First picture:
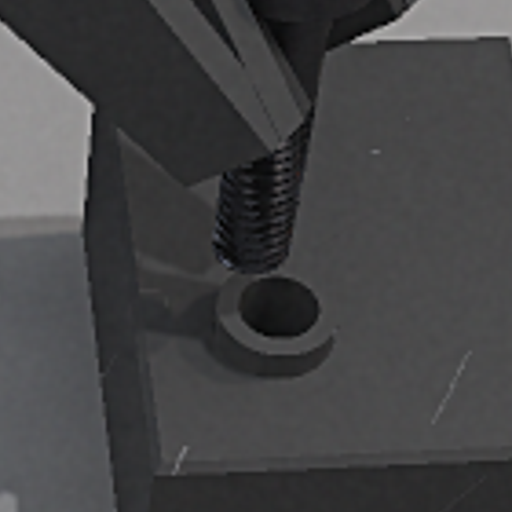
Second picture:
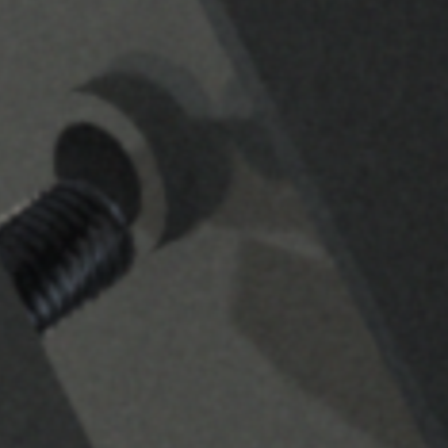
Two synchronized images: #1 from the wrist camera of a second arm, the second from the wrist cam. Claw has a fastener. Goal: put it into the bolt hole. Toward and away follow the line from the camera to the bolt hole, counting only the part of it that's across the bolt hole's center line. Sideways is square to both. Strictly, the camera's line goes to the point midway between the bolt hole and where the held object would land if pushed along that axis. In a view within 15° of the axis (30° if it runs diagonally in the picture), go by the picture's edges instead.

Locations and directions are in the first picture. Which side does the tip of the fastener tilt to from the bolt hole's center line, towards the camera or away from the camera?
towards
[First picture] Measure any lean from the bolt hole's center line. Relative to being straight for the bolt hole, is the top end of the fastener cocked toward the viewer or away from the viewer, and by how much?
Away from the viewer, 5°
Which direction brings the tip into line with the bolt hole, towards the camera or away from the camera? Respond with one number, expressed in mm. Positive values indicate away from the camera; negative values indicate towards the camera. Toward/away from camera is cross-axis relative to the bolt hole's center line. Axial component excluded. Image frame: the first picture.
-2
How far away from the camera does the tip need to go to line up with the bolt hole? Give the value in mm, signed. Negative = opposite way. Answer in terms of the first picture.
-2
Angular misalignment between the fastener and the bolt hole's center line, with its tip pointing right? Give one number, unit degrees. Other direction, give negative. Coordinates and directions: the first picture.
1
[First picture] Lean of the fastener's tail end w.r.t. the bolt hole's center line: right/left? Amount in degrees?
left, 1 degree
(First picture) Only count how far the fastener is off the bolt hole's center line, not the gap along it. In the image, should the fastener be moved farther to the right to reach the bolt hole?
Yes
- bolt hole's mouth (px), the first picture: (278, 307)
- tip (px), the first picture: (250, 249)
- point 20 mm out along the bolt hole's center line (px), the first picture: (311, 152)
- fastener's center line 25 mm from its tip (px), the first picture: (286, 22)
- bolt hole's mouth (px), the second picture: (96, 178)
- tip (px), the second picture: (91, 228)
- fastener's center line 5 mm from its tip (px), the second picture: (43, 262)
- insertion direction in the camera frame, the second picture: [0.75, -0.26, 0.61]
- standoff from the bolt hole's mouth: 5 mm
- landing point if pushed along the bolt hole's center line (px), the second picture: (143, 201)
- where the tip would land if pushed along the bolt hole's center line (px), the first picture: (243, 288)
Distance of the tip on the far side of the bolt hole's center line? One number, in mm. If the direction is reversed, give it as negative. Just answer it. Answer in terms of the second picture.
-3
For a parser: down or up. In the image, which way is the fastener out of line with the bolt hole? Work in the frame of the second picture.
down
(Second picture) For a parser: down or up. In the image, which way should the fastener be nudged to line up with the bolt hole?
up
